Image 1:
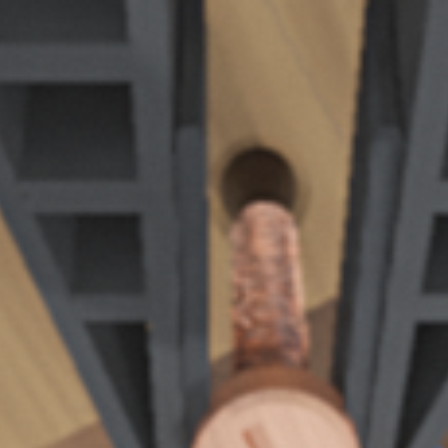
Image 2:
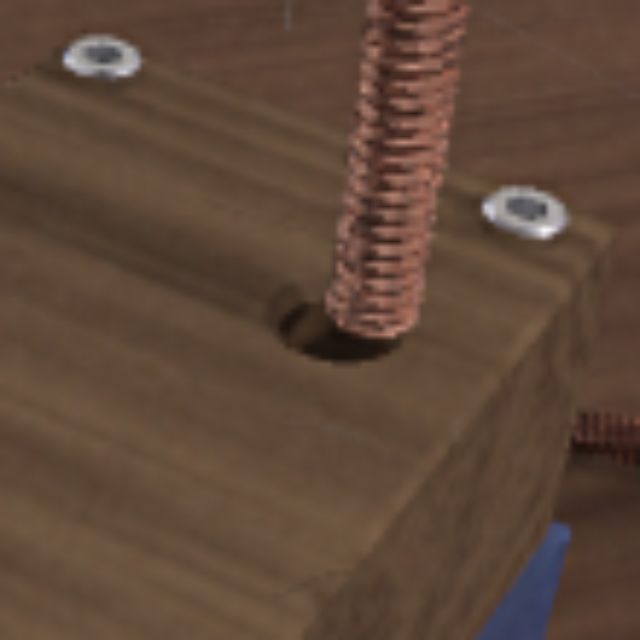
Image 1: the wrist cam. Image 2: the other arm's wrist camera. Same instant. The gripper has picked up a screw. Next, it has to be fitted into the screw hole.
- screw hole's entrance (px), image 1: (258, 193)
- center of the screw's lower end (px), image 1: (263, 237)
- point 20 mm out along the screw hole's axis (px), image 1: (264, 281)
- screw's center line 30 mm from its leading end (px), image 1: (271, 387)
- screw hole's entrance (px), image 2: (336, 319)
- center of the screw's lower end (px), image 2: (371, 313)
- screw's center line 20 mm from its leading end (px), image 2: (413, 39)
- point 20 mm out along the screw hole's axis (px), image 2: (373, 51)
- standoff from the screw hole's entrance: 2.2 mm
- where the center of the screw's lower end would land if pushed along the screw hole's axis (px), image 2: (367, 341)
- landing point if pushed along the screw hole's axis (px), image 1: (262, 228)

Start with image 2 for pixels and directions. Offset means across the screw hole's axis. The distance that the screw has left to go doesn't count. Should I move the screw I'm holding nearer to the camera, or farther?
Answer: I should move it farther.
